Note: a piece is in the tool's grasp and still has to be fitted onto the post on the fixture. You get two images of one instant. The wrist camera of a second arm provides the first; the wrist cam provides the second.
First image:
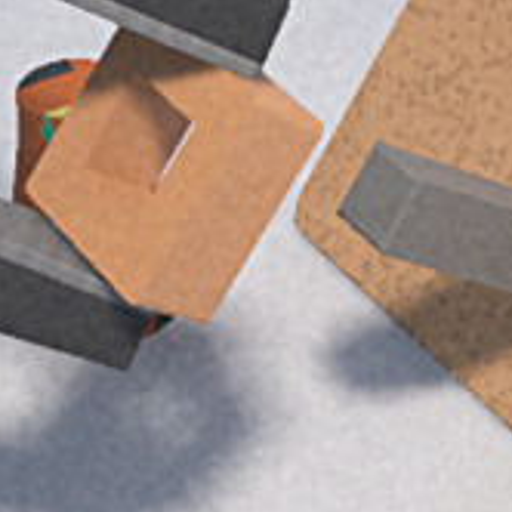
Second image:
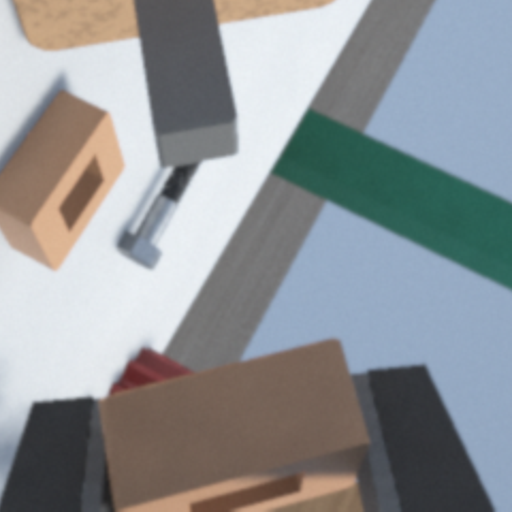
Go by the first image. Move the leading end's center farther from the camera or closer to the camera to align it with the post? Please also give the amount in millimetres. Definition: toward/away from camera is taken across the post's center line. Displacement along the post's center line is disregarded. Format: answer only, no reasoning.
Farther, 3.1 mm
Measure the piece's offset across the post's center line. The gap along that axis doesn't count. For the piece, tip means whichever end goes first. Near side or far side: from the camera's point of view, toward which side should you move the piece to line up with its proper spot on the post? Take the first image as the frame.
Far side
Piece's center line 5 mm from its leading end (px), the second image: (235, 446)
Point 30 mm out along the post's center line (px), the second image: (246, 418)
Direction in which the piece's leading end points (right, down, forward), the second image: [-0.25, -0.81, 0.54]
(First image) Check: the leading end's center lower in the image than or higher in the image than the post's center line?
Lower
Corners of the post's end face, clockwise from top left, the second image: (159, 135), (233, 122), (234, 155), (165, 168)
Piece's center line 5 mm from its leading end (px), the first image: (171, 158)
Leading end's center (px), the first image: (207, 172)
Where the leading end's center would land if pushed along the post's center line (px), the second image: (185, 163)
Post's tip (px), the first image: (376, 196)
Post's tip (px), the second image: (198, 145)
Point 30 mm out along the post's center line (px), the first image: (170, 131)
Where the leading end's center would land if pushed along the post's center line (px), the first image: (387, 226)
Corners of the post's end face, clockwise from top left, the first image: (373, 146), (415, 182), (378, 246), (337, 209)
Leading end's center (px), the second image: (224, 396)
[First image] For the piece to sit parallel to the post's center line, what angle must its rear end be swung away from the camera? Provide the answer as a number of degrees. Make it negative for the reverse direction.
+2
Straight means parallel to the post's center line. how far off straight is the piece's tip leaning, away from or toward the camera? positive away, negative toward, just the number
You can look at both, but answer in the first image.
+2°
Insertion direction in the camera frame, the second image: [-0.20, -0.81, 0.55]
